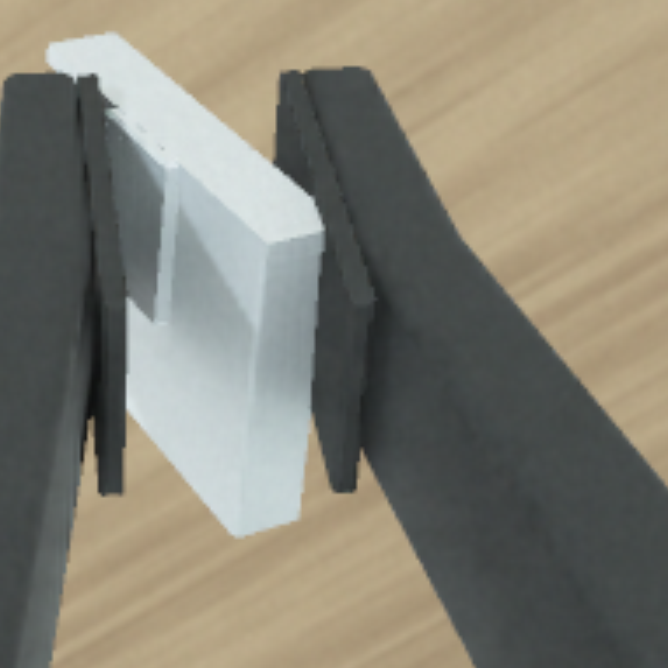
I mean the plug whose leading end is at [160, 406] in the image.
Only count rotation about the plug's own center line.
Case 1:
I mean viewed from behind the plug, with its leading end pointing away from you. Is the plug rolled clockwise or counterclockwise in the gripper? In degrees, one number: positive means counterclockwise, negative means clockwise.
+24

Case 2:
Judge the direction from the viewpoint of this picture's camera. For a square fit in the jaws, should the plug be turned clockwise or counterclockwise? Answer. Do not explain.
clockwise
